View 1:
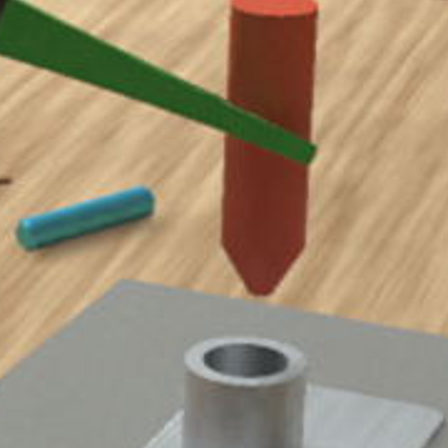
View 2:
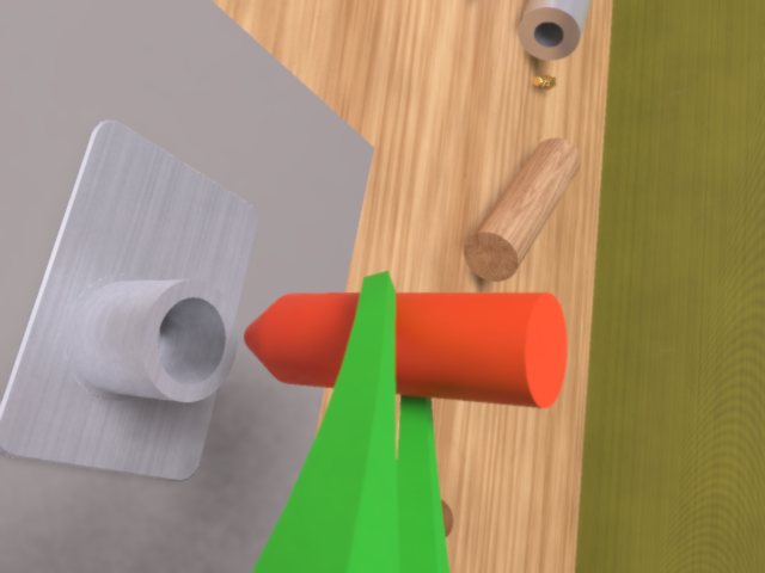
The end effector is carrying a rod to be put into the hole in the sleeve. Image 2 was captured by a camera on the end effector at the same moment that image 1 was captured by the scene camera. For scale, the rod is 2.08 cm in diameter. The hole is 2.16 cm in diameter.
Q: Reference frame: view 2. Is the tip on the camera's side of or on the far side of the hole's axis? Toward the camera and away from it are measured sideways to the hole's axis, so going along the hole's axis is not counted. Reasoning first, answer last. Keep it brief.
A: View 2: tip at [253, 336], hole at [193, 340]
View 1: tip at [260, 291], hole at [245, 360]
Let g be the gap along the axis, d the offset away from view 2's camera, and s the offset downward in view 2
s ≈ -1.8 mm
In view 2 it looks 13.7 mm out along the axis: 0.66 g + 0.75 d + 0.01 s = 13.7
In view 1 it looks 17.0 mm out along the axis: 0.92 g - 0.04 d - 0.39 s = 17.0
Solving: g = 17.8 mm, d = 2.6 mm
Answer: Far side
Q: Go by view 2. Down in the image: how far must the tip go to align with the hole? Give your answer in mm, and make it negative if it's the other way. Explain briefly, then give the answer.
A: Tip at [253, 336], hole at [193, 340]
Gap along the axis ≈ 17.9 mm
Pushed straight in, it lands at [202, 334]
Its miss has a component of 7.2 px up in the image
Scale that way ≈ 4.0 px/mm
Offset = 7.2 / 4.0 = 1.8 mm
Answer: +1.8
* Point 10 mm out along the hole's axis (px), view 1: [247, 323]
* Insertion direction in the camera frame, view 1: [-0.03, 0.93, 0.37]
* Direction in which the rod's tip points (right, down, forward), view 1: [-0.03, 0.93, 0.37]
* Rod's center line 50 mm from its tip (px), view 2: [437, 345]
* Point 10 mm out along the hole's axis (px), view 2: [221, 342]
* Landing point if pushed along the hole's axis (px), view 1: [257, 358]
